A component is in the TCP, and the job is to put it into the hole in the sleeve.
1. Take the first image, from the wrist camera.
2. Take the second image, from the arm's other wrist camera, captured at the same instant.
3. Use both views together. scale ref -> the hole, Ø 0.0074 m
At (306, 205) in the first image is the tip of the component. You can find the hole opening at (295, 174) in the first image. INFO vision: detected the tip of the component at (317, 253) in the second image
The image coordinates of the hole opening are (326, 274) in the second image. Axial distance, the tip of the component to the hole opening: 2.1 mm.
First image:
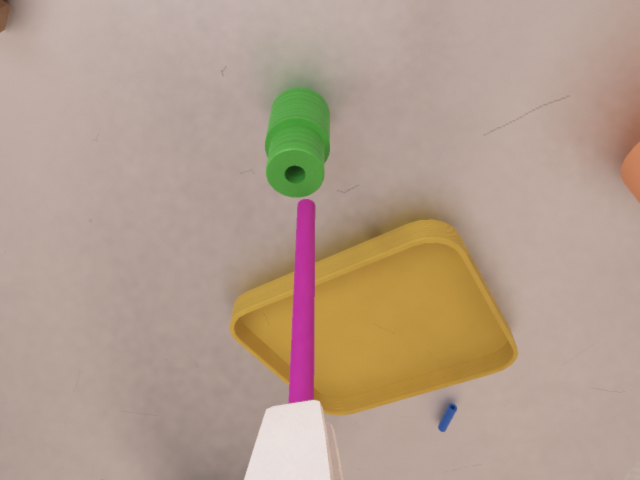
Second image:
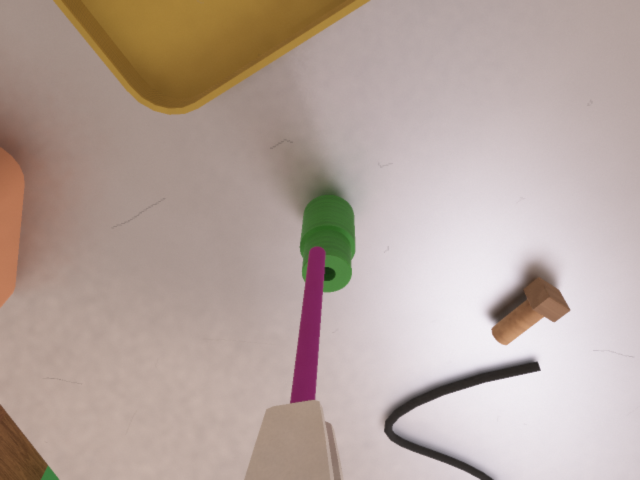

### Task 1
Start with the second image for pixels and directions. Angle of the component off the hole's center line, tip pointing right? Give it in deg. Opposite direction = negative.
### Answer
1
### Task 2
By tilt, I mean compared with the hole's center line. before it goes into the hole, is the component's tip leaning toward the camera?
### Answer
no
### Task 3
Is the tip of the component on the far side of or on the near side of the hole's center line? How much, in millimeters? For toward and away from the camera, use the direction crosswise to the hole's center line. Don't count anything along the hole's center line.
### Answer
near side, 12 mm
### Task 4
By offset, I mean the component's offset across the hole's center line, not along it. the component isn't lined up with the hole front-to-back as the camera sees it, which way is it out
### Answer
forward, toward the camera
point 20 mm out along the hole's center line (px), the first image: (291, 210)
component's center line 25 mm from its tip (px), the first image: (305, 257)
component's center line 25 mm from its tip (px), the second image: (313, 292)
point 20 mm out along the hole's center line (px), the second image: (325, 308)
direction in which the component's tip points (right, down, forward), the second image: [0.05, -0.51, 0.86]
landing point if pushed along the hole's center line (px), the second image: (317, 250)
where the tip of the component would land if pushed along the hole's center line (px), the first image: (306, 202)
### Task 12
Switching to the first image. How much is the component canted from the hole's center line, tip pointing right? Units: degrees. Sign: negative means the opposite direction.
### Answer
-1
